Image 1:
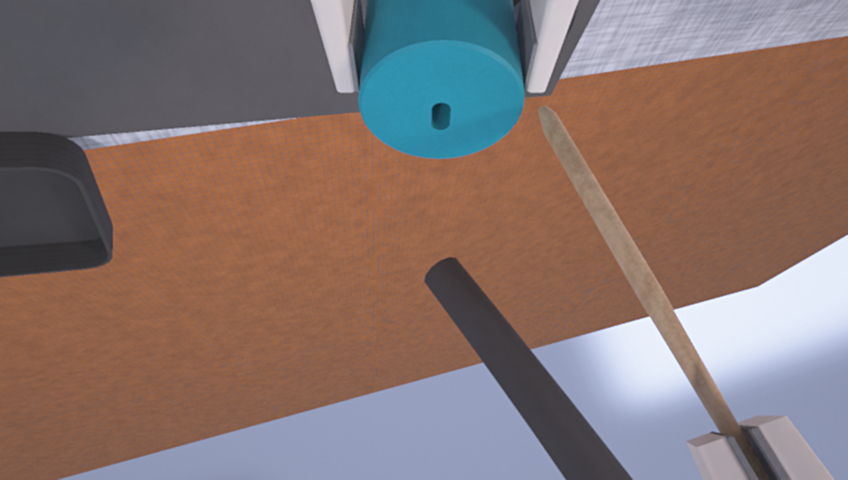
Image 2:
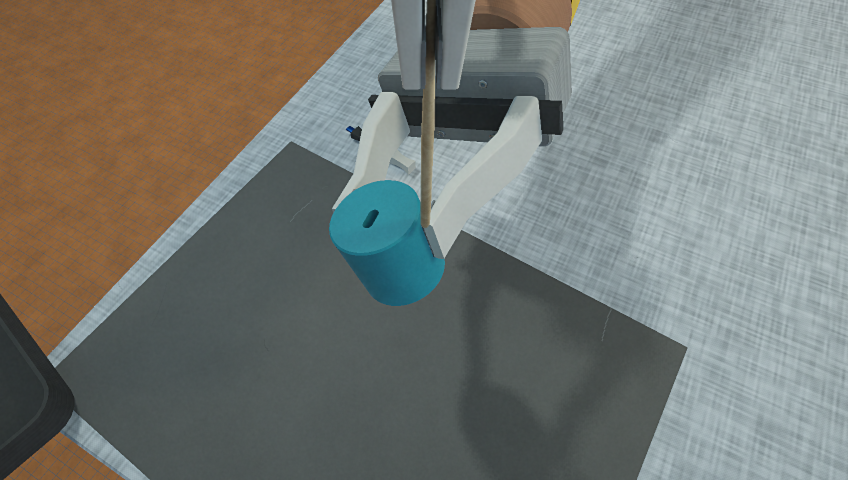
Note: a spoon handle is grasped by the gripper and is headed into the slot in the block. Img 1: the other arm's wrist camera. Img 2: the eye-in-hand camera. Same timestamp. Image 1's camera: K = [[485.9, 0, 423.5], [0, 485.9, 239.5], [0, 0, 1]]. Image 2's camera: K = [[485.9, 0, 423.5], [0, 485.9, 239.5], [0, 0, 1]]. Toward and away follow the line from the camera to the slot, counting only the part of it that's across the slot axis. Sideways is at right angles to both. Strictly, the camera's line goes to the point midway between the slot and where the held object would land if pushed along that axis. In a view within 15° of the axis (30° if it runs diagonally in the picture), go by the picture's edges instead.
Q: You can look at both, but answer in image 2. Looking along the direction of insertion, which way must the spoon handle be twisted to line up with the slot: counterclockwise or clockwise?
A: clockwise
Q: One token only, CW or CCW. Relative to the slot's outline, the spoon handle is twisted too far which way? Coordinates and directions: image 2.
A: CCW
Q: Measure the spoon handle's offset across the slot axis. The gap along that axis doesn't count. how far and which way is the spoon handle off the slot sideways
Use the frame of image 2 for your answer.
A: 20 mm right
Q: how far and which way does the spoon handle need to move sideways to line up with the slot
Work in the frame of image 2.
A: 20 mm left
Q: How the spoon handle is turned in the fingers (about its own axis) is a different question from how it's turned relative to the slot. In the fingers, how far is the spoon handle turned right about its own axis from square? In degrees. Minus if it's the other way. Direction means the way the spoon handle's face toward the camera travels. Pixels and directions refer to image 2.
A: -4
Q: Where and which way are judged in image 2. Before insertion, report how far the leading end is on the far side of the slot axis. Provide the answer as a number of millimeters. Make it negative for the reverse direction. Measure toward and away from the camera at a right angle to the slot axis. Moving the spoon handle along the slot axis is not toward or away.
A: -18
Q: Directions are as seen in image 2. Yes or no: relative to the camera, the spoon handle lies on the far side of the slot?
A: No
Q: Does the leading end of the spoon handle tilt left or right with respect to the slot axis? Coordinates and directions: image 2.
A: left
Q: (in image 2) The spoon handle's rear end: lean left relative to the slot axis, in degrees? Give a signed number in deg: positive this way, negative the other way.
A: -13
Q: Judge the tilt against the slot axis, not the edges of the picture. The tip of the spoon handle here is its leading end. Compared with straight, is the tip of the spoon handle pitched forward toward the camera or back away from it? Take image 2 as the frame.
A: The tip is pitched back away from the camera.
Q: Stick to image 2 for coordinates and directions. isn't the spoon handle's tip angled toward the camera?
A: no
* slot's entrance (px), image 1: (440, 116)
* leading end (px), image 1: (543, 112)
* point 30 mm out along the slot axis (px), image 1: (442, 213)
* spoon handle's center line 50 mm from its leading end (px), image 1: (641, 279)
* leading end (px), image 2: (425, 222)
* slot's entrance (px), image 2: (370, 218)
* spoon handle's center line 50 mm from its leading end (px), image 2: (427, 139)
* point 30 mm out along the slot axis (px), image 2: (343, 171)
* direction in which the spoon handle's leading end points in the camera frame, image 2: [-0.01, 0.52, 0.86]
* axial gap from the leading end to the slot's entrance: 1 mm
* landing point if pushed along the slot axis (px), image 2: (425, 223)
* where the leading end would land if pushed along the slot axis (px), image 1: (543, 110)
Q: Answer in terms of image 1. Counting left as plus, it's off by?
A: -27 mm
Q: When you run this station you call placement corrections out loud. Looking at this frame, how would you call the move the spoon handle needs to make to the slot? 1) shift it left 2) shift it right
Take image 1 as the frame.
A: 1
